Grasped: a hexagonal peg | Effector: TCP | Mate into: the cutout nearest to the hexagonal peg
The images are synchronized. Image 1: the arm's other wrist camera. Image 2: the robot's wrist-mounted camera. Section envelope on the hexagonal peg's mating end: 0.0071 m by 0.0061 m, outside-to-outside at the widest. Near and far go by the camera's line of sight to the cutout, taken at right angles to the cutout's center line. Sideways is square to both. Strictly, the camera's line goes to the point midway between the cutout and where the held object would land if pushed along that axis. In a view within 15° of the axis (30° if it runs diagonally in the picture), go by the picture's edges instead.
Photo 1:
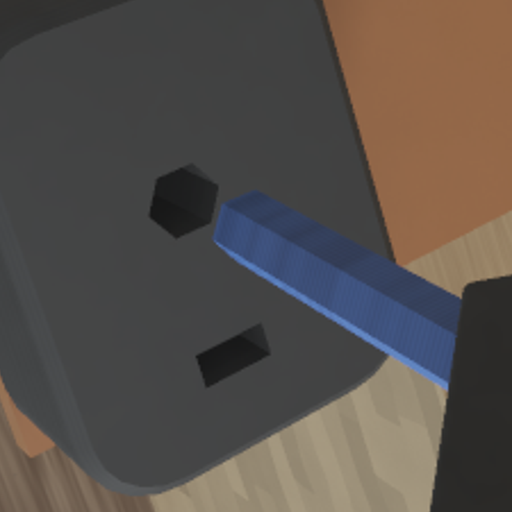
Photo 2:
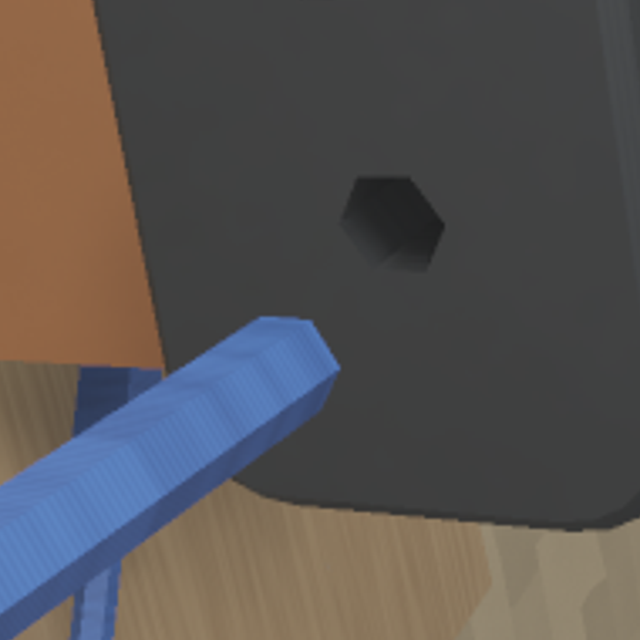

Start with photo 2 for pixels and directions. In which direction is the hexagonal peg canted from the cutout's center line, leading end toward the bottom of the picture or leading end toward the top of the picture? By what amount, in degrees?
down, 3.7°
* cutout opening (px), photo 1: [184, 200]
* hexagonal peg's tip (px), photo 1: [245, 225]
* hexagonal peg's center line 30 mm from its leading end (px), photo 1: [419, 324]
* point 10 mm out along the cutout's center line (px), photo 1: [224, 220]
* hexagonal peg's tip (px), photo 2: [290, 363]
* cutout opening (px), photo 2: [391, 224]
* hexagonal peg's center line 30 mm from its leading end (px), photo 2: [27, 546]
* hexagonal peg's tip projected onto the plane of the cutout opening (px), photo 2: [413, 255]
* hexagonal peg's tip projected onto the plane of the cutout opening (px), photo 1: [166, 186]
